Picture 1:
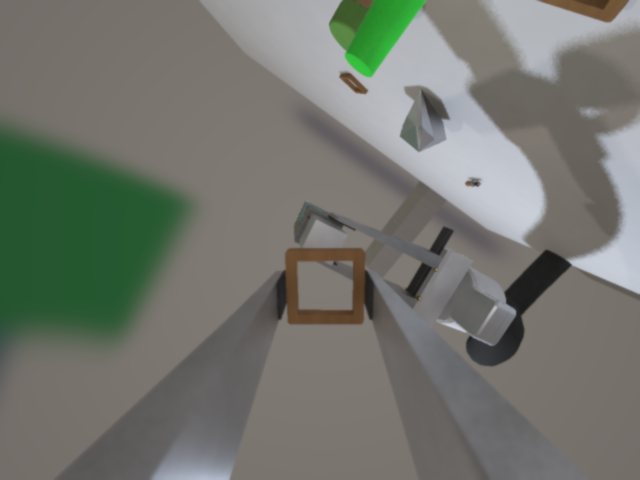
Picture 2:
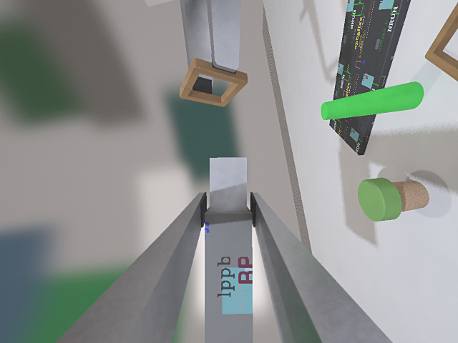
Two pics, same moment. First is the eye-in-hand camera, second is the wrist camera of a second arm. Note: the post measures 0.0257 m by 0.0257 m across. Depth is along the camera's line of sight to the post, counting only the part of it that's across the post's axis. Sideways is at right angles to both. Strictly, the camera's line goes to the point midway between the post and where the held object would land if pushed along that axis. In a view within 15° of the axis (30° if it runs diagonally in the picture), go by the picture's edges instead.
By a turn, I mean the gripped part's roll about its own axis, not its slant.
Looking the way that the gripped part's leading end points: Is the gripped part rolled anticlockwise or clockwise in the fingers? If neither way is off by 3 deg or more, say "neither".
neither
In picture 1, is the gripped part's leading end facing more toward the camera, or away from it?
Away
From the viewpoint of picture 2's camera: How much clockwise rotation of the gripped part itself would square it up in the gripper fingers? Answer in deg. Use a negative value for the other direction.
0
